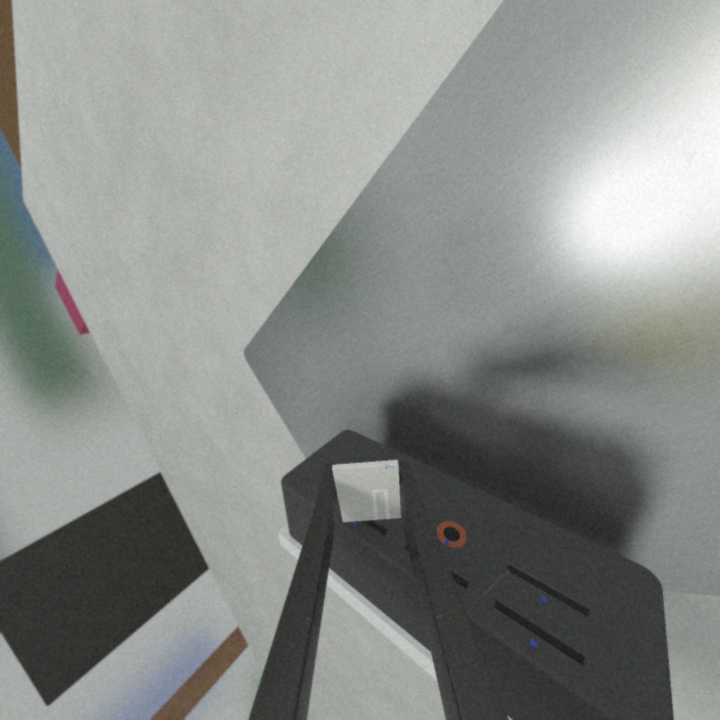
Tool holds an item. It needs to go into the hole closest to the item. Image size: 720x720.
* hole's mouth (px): (362, 516)
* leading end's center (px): (371, 517)
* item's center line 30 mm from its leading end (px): (365, 468)
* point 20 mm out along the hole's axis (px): (361, 481)
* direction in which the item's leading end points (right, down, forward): [0.10, 0.86, 0.50]
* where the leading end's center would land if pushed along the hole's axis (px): (371, 523)
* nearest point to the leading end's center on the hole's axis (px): (362, 511)
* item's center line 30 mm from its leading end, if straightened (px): (371, 461)

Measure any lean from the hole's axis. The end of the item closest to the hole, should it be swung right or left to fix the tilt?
It should be swung left.

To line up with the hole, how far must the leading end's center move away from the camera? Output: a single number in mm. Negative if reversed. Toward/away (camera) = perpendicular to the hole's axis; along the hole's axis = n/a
+3

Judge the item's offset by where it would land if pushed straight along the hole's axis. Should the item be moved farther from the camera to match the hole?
Yes

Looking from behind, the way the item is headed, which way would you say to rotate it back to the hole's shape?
Clockwise.

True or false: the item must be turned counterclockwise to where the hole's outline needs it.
False

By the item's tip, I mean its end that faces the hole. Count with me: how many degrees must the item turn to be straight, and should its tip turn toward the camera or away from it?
6 degrees, toward the camera.

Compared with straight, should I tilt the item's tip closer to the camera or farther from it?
Closer to the camera.
